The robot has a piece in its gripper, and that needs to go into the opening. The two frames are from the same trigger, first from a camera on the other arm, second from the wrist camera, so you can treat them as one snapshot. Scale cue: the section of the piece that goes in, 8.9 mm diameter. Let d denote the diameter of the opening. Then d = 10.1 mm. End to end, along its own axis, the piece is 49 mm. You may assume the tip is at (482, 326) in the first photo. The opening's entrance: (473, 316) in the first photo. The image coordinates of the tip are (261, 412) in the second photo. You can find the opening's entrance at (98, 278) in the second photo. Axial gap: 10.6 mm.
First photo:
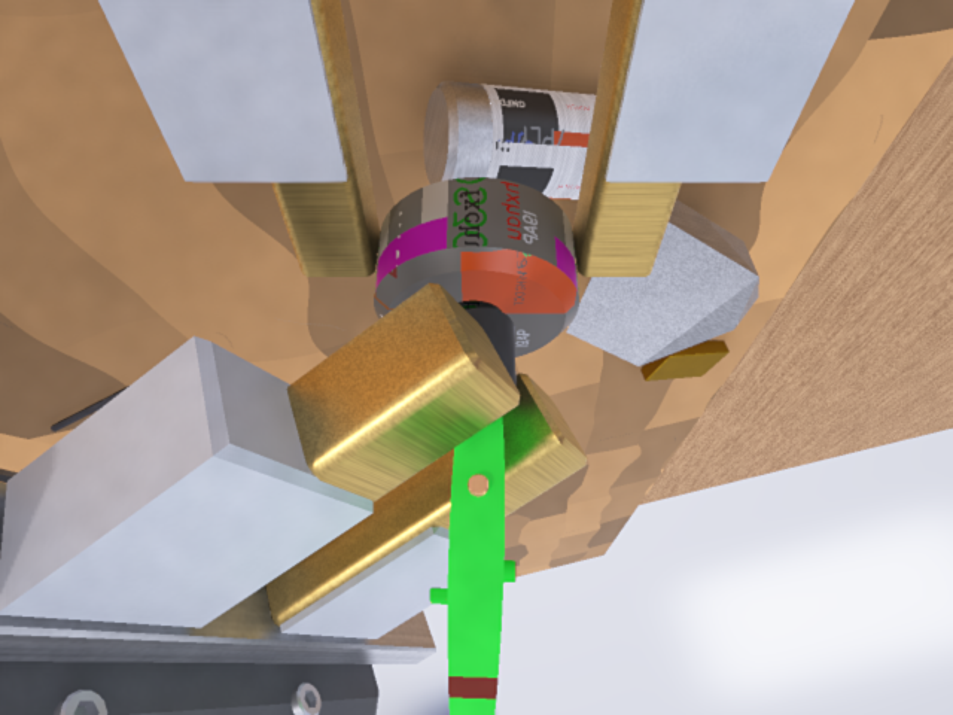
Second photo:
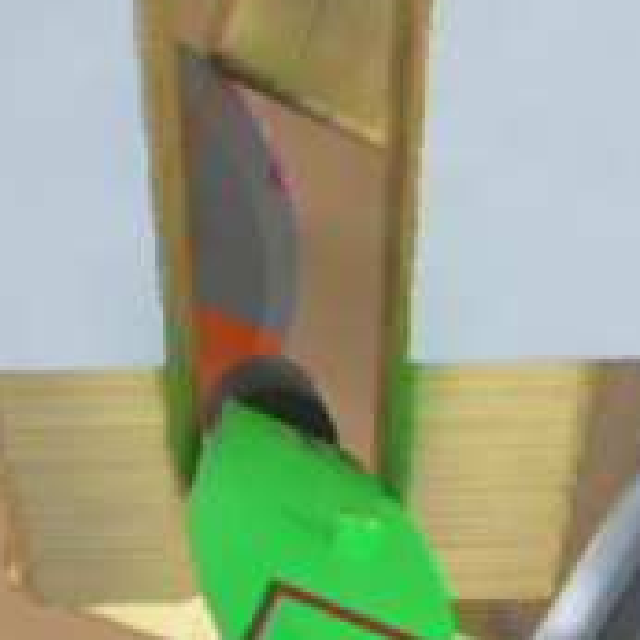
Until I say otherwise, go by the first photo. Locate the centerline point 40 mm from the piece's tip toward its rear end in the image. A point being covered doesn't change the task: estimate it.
(474, 646)
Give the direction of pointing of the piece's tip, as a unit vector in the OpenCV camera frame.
[0.03, -0.83, 0.55]
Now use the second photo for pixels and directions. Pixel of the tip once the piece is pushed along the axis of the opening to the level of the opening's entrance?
(263, 378)
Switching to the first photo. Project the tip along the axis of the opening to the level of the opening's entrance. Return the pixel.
(482, 263)
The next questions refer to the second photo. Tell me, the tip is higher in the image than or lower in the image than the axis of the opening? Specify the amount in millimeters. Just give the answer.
lower, 7.7 mm
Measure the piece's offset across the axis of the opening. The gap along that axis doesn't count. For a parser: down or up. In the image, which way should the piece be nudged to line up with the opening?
up
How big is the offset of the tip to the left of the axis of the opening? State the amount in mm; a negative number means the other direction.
-12.8
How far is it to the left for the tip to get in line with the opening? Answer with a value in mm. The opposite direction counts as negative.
+12.8
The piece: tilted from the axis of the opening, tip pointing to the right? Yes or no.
no
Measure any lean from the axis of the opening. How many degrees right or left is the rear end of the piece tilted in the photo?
6° right.
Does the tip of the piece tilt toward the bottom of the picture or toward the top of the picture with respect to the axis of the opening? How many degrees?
up, 1°
